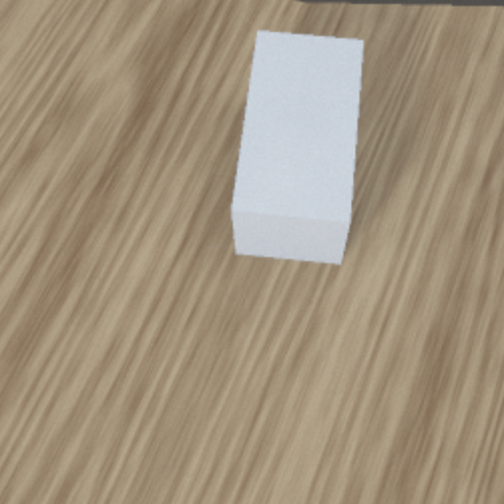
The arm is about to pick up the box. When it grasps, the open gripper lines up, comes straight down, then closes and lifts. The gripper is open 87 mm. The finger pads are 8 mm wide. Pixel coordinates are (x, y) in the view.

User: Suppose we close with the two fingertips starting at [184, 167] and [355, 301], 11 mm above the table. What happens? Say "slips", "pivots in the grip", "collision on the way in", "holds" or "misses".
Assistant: slips
